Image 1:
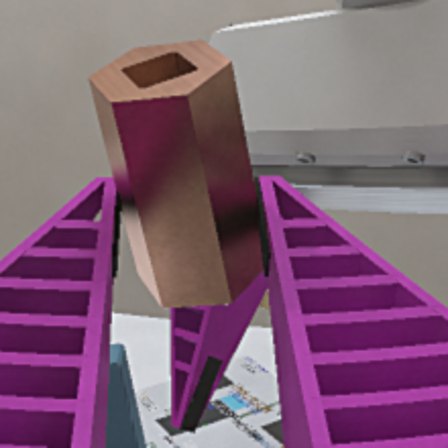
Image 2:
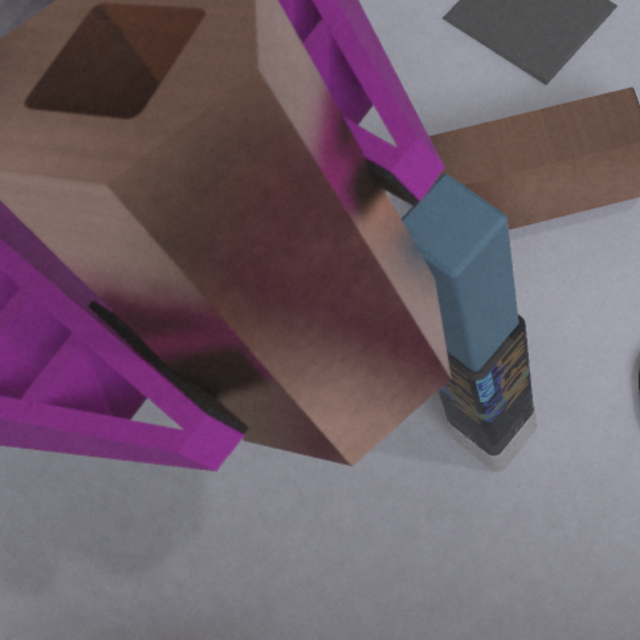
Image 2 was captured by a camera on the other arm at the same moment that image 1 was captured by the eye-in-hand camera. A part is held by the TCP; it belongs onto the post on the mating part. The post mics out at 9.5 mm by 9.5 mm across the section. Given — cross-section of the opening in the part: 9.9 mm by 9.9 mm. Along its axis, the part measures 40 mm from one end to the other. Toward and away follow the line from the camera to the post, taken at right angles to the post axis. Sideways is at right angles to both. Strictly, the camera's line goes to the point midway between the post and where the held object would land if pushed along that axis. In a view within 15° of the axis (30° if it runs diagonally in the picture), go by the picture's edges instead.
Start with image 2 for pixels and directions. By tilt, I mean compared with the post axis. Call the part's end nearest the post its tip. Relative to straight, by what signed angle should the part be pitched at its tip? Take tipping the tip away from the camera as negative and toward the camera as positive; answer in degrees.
-15.0°
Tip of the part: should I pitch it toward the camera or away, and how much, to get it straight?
Away, 15.0°
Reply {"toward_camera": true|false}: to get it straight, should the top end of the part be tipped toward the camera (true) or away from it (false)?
{"toward_camera": true}
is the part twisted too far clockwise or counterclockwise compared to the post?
counterclockwise
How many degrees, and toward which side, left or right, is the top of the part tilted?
7.9 degrees, left
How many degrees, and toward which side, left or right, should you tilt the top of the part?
7.9 degrees, right
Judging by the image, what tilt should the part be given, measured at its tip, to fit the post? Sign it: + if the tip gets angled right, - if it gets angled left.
-7.9°
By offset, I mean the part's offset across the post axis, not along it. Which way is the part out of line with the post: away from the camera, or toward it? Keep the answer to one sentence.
It is out of line toward the camera.
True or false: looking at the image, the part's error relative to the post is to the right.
False
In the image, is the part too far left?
Yes
